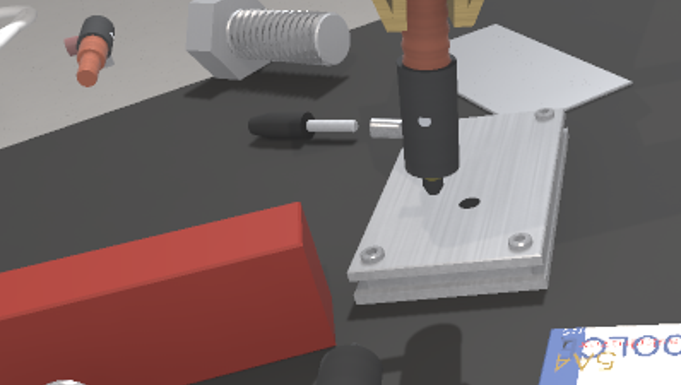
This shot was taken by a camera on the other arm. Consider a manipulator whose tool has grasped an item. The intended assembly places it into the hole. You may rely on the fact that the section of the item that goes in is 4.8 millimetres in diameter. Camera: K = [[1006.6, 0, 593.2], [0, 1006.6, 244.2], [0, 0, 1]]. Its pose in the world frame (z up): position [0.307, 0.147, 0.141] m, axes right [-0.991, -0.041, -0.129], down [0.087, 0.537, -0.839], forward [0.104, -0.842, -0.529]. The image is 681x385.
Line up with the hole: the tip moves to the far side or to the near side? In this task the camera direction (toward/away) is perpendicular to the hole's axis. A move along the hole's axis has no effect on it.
Far side
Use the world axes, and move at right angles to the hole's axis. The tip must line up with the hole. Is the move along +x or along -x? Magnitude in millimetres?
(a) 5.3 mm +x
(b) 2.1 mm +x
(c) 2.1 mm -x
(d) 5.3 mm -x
c
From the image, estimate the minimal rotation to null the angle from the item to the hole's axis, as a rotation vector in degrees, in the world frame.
[0, 10, 0]
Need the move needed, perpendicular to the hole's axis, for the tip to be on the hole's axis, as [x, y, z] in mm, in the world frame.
[-2.1, -22.7, 0.0]
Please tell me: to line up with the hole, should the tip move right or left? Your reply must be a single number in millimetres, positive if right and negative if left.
8.1
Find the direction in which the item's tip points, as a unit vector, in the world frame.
[0.17, 0.00, -0.99]
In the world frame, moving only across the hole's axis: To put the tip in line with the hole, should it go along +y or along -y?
-y
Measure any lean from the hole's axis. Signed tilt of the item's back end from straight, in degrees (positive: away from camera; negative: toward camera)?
-2°
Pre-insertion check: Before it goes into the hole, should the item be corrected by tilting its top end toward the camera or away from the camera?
Its top end should be tilted 2° away from the camera.
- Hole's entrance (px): x=469, y=203
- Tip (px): x=433, y=192
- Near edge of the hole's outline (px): x=470, y=207
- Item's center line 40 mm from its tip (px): x=425, y=30
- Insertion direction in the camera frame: [0.13, 0.84, 0.53]
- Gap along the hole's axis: 16.4 mm
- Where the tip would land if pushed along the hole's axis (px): x=447, y=250
